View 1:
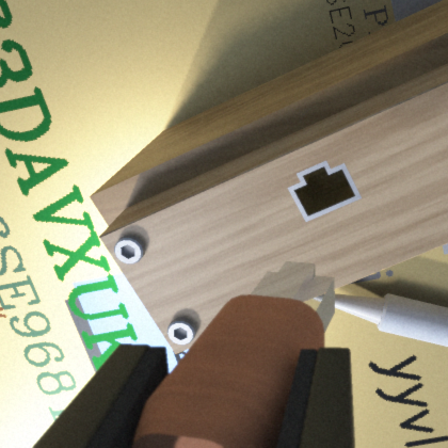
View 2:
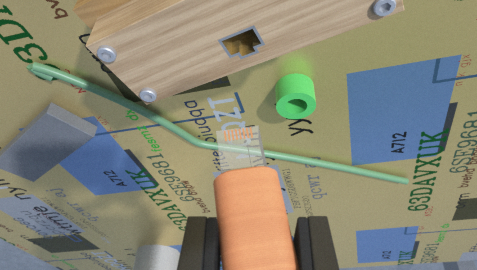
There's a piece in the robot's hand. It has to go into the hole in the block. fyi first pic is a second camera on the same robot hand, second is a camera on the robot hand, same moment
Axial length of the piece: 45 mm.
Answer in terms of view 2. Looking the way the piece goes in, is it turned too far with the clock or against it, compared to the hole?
With it

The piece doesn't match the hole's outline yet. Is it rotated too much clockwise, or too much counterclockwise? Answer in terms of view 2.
It's rotated too much clockwise.

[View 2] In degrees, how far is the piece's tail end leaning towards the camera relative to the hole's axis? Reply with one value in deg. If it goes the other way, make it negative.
-0.4

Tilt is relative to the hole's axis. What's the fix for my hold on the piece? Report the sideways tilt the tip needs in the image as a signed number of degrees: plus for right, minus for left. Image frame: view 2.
9.3°

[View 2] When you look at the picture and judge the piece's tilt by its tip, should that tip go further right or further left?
The tip should go further right.

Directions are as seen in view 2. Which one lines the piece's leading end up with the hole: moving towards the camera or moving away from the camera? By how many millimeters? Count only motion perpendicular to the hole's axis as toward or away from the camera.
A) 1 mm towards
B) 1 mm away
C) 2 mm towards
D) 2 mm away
D

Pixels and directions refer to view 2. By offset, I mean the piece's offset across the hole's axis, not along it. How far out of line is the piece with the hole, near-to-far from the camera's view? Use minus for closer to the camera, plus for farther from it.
-2 mm
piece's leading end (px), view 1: (301, 291)
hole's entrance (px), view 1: (324, 193)
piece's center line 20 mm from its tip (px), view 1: (262, 354)
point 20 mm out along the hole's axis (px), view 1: (315, 228)
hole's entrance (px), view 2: (241, 42)
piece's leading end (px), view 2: (237, 134)
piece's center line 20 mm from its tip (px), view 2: (248, 199)
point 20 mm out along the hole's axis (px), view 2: (239, 82)
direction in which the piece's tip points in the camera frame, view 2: [-0.14, -0.79, 0.60]
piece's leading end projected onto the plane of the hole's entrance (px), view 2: (241, 38)
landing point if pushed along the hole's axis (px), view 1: (324, 200)
